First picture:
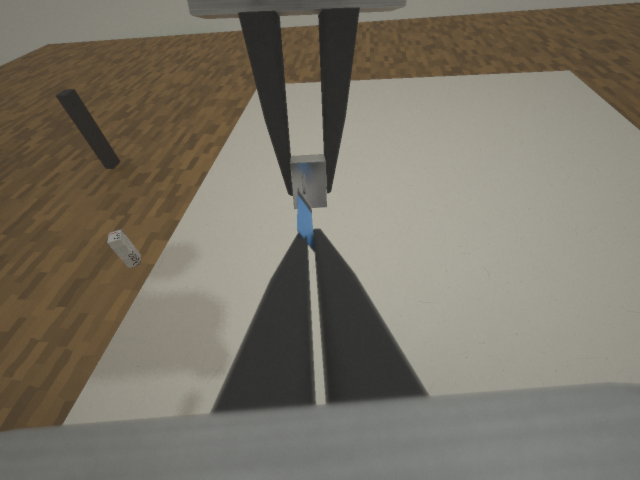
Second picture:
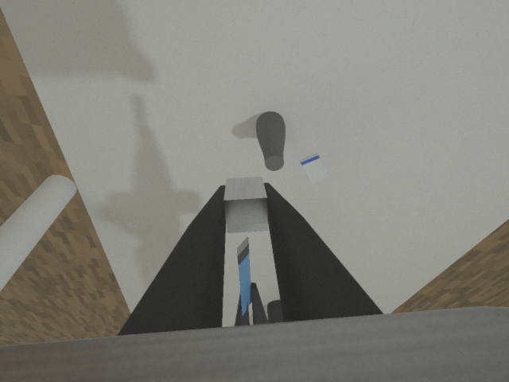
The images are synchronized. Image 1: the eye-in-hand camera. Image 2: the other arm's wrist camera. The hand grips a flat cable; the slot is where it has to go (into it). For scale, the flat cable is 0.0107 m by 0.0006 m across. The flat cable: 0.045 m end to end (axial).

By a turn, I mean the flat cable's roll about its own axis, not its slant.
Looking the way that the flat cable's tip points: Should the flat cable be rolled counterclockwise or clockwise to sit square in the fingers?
Clockwise
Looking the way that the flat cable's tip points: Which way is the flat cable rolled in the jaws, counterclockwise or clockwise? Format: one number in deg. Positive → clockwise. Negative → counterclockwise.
-31
